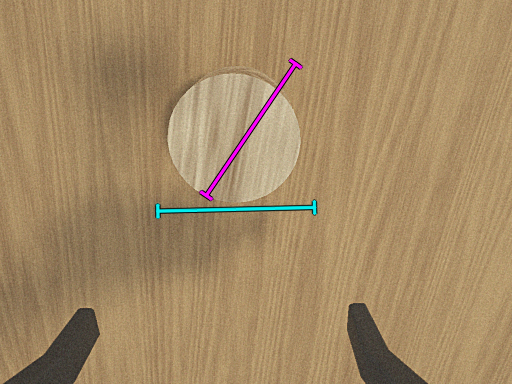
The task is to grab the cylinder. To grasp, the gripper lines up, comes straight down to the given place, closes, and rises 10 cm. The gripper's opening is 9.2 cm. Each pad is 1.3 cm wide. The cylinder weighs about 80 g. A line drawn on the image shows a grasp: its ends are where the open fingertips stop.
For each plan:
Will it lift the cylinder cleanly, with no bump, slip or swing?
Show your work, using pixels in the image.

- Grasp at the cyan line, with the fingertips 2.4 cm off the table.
Open fingertips: (157, 211) and (314, 207)
Way in: clear.
Between the pads: nothing. They close 0.4 cm to the side of it.
Answer: No
